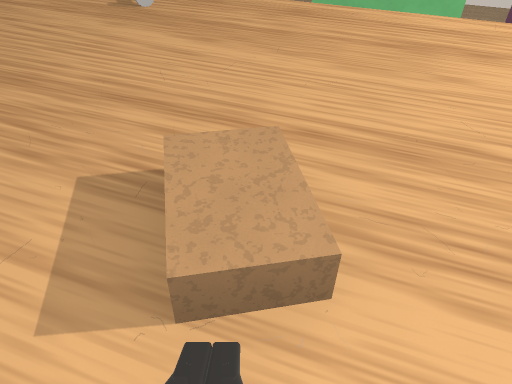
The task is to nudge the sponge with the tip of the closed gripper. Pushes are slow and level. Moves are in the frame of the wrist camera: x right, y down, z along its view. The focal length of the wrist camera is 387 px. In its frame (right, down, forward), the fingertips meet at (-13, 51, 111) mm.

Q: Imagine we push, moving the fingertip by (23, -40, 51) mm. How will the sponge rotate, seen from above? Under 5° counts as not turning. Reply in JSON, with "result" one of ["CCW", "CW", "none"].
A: {"result": "CCW"}

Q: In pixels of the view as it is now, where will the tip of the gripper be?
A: (281, 218)

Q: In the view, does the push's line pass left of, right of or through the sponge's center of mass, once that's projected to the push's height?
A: Right of it

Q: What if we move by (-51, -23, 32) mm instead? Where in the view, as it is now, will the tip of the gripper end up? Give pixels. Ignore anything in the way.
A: (83, 267)
